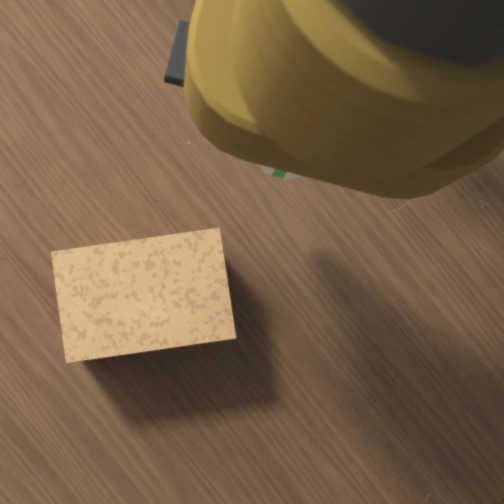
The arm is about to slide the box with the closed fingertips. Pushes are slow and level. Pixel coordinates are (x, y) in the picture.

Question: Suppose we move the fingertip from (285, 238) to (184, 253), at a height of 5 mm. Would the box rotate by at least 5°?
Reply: Yes.
